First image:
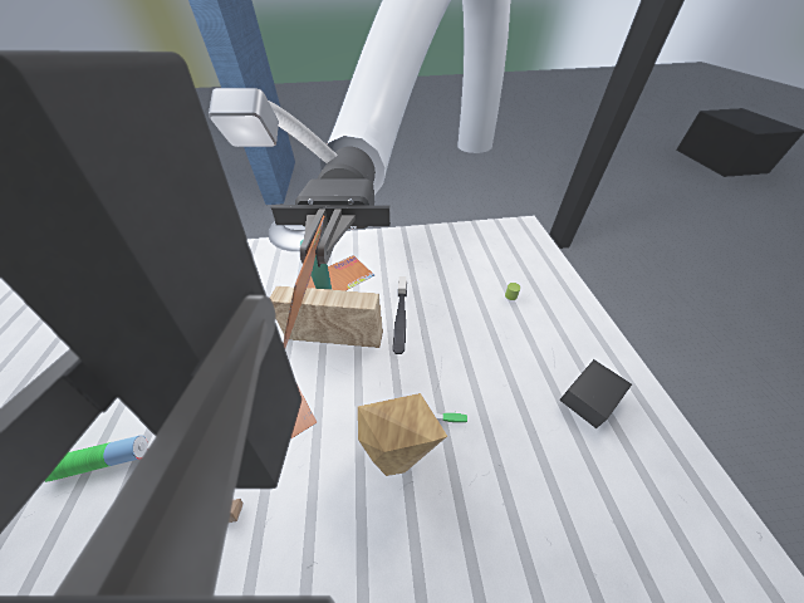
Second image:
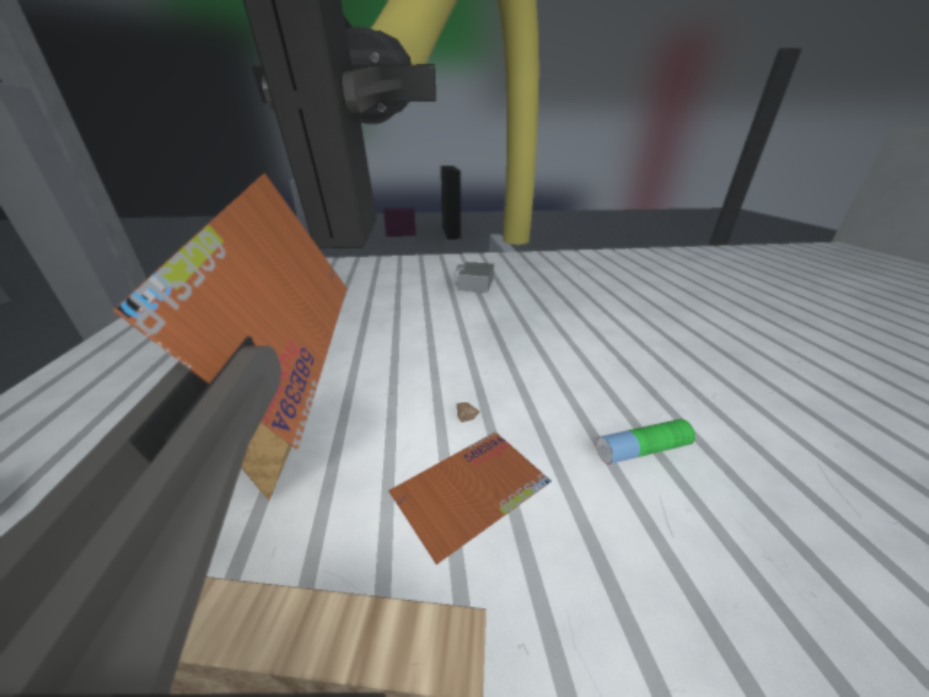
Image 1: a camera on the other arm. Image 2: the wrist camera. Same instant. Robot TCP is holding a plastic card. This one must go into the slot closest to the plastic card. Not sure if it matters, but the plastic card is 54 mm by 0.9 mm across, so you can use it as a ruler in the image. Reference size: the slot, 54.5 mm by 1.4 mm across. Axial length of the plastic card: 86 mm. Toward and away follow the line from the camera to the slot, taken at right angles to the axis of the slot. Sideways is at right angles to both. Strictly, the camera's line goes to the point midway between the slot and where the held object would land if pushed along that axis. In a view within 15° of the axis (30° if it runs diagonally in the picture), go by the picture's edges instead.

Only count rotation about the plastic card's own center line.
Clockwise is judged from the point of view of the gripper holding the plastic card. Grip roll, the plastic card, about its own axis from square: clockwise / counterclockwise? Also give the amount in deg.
20 degrees counterclockwise

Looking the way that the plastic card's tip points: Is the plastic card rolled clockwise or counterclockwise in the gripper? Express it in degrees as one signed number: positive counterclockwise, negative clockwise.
+20

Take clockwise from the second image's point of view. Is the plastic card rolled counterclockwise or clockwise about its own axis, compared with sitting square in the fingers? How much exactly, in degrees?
20 degrees counterclockwise

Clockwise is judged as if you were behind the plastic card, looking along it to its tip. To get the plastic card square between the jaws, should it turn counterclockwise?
no
